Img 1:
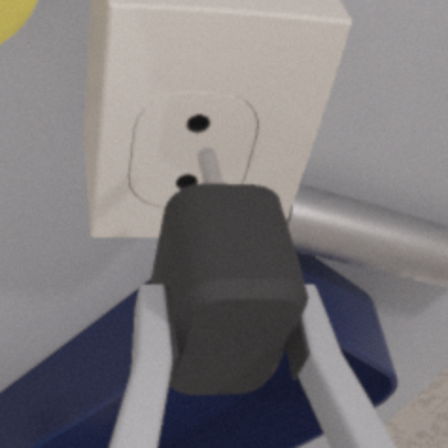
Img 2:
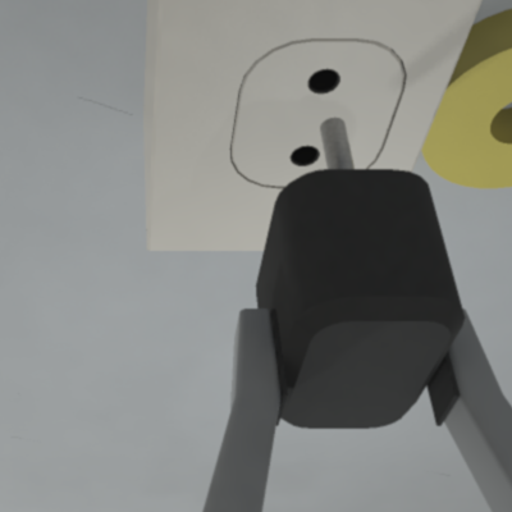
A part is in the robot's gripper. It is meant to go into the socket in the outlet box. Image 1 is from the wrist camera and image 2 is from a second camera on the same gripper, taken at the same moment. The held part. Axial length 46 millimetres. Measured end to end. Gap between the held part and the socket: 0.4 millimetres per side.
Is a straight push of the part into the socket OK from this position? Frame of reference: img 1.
Yes. It's lined up and straight, so slide it straight in.
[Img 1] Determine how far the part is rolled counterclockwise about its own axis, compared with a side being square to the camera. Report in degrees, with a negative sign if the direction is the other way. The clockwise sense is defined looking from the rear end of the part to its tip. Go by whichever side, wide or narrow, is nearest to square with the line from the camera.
-19
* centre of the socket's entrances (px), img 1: [192, 154]
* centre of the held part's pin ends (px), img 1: [199, 184]
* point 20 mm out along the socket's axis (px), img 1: [205, 212]
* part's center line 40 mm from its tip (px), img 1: [228, 324]
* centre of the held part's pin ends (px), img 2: [321, 163]
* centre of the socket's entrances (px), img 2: [313, 120]
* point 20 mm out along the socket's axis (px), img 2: [328, 198]
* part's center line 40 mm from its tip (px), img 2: [354, 345]
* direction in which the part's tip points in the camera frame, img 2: [0.00, -0.83, 0.56]
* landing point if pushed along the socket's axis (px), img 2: [313, 121]
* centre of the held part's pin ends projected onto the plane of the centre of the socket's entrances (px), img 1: [192, 153]
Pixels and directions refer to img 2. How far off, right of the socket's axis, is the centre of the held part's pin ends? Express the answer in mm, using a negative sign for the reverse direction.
-0.1
